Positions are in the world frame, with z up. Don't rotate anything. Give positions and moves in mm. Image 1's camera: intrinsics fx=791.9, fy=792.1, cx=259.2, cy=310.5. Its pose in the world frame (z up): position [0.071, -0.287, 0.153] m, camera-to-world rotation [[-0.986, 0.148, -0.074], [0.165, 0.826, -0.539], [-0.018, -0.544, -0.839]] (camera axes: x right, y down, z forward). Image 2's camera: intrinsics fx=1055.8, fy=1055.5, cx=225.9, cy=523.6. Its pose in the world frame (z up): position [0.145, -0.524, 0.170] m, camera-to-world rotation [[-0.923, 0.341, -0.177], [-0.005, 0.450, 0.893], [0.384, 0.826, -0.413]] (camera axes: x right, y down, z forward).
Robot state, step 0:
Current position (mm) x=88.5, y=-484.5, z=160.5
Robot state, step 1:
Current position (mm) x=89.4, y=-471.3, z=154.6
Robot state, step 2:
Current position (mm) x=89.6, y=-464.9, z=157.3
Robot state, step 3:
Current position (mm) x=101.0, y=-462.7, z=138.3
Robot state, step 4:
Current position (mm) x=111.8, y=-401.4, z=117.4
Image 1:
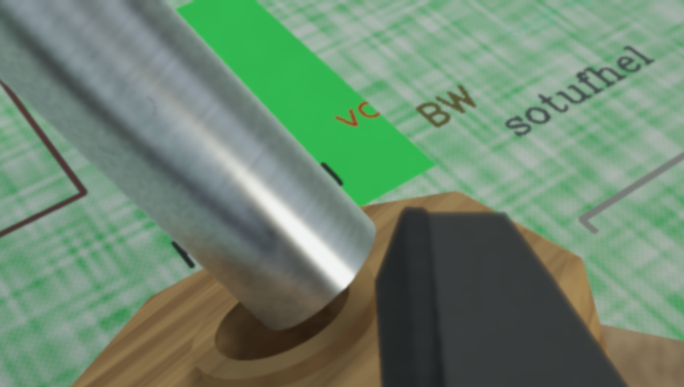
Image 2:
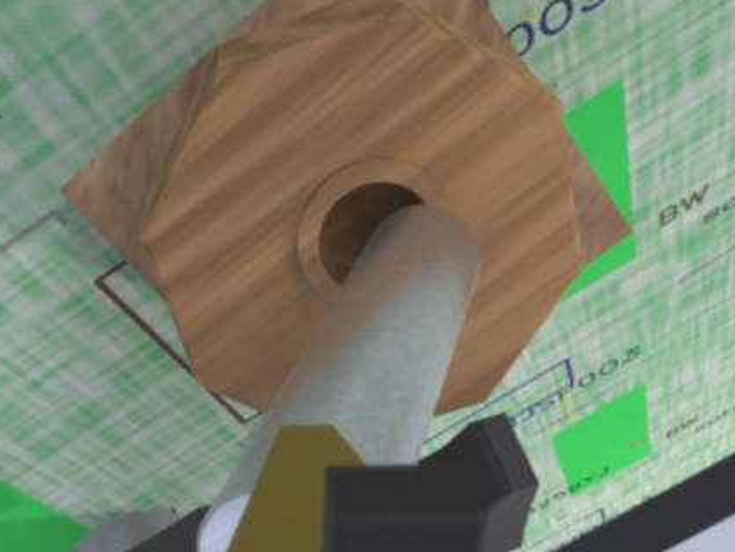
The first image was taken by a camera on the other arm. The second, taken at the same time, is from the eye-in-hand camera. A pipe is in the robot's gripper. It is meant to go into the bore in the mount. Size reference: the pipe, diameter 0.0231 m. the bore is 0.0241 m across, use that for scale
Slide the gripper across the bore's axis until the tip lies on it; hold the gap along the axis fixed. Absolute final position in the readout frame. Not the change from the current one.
x=119.5, y=-403.5, z=113.1
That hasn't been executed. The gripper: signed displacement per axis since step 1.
x=22.4, y=69.9, z=-37.2
